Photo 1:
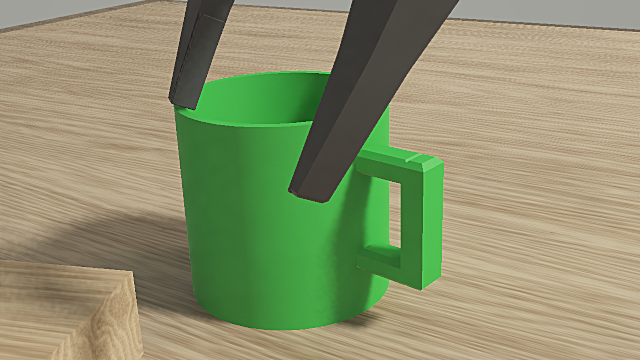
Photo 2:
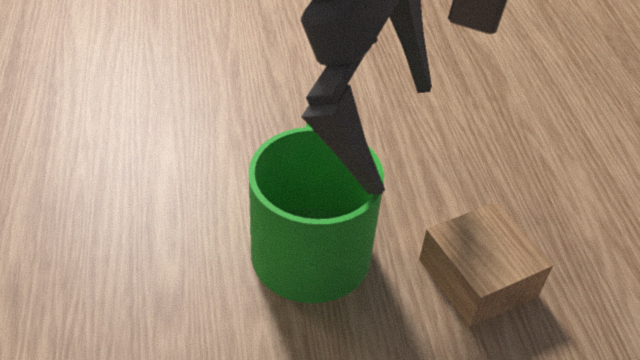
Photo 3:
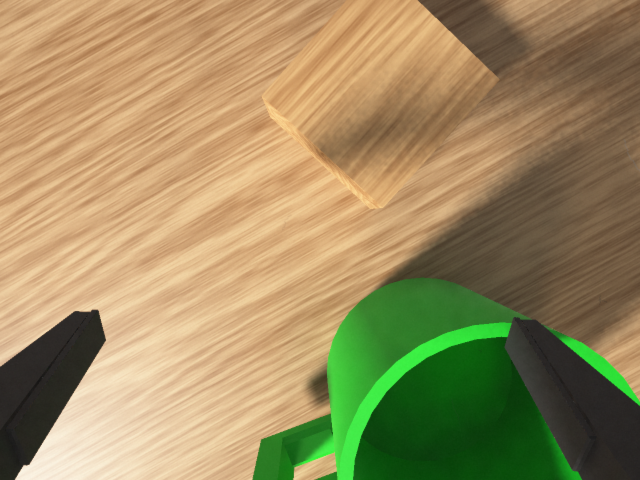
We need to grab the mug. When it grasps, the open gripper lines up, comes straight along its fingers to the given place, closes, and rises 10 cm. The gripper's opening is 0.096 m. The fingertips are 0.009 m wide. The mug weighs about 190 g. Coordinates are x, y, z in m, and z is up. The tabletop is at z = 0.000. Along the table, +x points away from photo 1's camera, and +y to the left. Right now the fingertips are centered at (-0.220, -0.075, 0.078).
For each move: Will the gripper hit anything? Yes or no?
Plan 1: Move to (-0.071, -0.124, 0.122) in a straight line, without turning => No
